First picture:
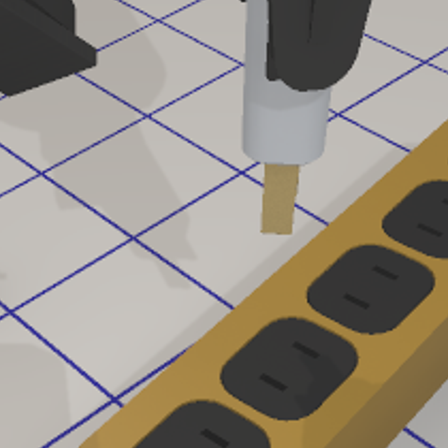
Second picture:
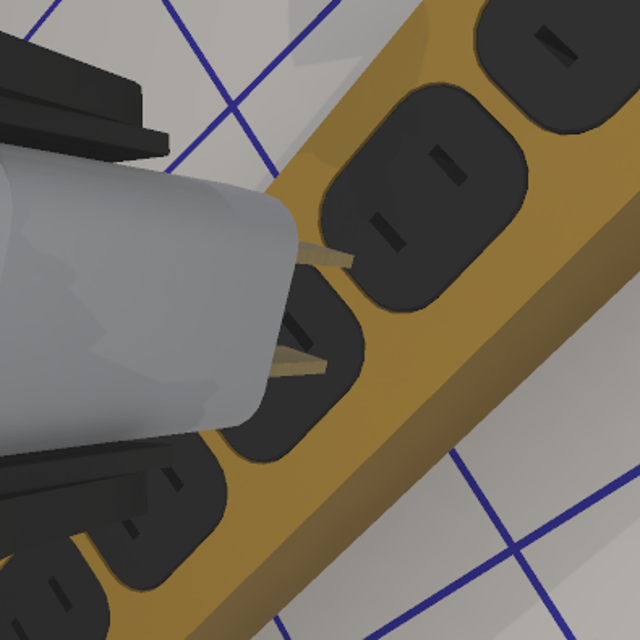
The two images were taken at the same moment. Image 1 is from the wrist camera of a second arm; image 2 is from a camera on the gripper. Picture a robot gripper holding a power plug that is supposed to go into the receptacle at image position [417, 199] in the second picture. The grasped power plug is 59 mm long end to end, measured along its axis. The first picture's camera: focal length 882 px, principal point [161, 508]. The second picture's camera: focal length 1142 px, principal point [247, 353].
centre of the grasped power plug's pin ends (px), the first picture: [279, 213]
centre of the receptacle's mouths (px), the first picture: [289, 365]
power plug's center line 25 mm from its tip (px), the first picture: [288, 99]
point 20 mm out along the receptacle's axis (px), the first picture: [296, 298]
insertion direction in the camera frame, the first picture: [0.04, 0.57, 0.82]
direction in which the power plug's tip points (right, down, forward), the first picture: [0.04, 0.57, 0.82]
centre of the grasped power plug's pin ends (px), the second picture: [318, 307]
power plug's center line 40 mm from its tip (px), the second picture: [89, 301]
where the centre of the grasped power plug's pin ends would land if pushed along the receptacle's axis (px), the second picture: [426, 310]
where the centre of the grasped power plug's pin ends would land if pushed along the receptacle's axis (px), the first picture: [270, 319]
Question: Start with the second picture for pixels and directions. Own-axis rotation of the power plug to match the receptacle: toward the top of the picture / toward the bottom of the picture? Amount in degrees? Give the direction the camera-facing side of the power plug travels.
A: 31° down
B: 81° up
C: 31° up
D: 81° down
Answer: A
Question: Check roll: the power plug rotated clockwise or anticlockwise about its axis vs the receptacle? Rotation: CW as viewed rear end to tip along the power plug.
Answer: anticlockwise
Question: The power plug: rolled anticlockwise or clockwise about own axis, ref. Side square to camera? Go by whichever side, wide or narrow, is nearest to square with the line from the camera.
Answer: clockwise
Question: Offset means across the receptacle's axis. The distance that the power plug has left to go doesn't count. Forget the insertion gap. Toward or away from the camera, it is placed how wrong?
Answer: Too much toward the camera
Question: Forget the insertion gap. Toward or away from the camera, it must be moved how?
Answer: Away from the camera
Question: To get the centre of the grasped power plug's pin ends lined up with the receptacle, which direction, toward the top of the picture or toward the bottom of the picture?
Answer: up
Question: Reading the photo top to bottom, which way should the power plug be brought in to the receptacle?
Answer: Toward the top
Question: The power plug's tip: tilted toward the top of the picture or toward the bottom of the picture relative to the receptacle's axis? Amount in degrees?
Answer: 0°
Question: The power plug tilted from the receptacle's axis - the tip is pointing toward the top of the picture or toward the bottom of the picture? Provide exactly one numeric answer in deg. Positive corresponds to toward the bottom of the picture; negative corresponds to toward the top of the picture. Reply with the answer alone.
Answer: 0
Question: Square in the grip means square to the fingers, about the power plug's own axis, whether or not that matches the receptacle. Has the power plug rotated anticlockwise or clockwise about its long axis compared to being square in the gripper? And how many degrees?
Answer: clockwise, 17°
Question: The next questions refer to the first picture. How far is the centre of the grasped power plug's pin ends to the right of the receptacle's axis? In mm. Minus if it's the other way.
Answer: -5
